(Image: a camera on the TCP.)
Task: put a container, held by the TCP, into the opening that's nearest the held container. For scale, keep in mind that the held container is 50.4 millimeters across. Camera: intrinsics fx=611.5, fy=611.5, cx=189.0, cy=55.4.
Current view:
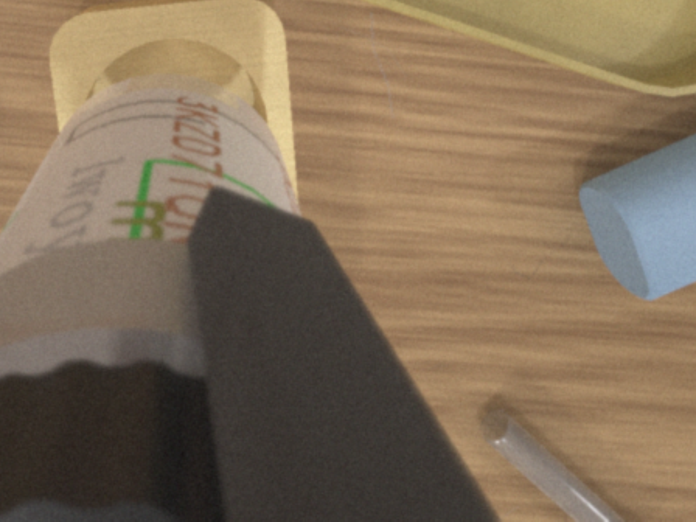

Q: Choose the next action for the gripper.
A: Swing the container's back end 3 deg right and 6 deg to the near side, pivoting on its leading end. Move the container 2 mm right. Then push it straight in.

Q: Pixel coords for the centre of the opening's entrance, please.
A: (174, 131)

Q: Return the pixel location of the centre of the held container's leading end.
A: (167, 183)

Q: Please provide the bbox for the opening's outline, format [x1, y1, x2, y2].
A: [80, 38, 268, 220]

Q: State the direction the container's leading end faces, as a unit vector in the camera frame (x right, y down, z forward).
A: [0.02, -0.26, 0.97]

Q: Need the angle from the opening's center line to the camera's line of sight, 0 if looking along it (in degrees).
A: 16 deg

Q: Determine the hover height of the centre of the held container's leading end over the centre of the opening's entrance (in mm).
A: 39 mm

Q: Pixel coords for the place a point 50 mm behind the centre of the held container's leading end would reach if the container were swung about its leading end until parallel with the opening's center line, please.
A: (169, 319)

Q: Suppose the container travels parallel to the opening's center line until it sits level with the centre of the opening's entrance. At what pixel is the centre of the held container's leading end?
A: (166, 132)
